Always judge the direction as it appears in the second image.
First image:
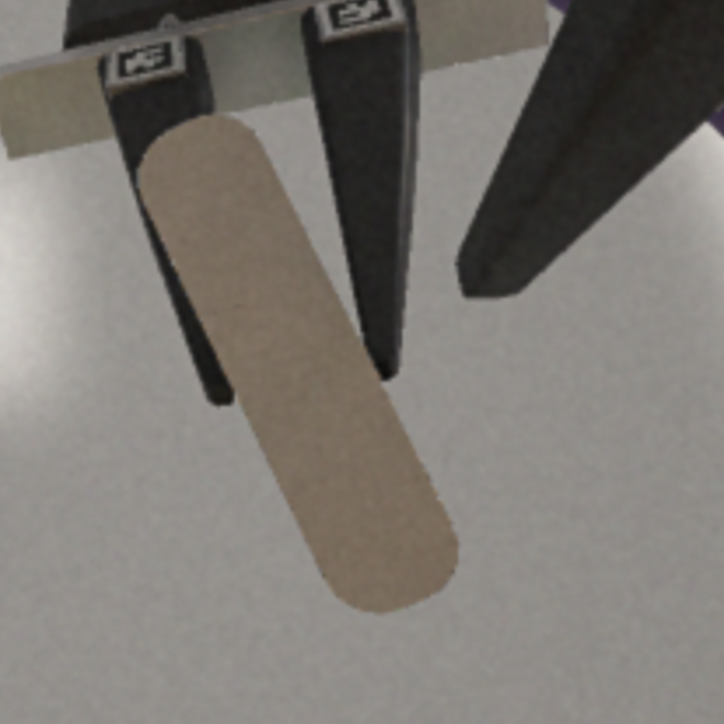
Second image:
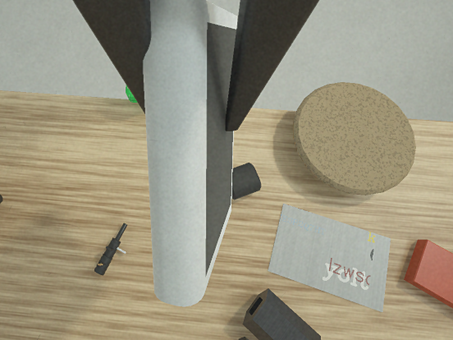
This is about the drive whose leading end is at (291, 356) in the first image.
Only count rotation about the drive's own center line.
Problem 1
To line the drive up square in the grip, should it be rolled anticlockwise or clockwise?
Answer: anticlockwise
